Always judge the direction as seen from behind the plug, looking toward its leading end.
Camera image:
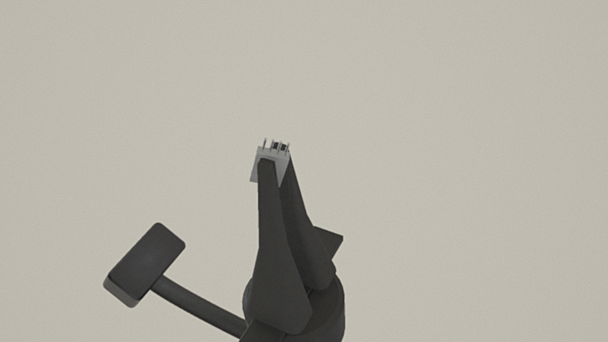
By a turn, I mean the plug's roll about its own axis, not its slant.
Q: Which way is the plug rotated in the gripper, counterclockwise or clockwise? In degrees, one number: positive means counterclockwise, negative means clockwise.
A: -24.8

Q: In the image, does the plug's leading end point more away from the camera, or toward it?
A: Toward

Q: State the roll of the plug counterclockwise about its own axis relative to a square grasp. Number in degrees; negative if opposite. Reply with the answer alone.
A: -24.8
